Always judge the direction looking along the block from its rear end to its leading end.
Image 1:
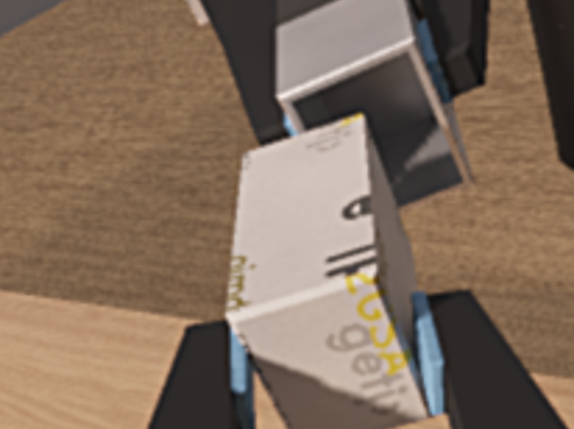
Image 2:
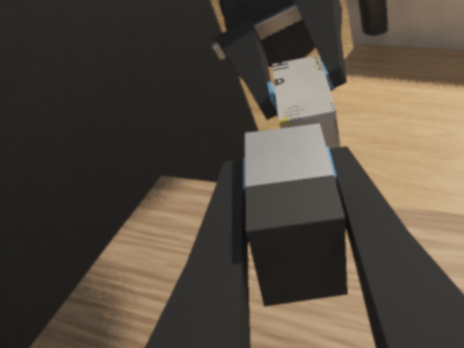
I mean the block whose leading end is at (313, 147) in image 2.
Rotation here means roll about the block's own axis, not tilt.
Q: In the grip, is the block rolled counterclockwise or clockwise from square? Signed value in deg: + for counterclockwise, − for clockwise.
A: 14
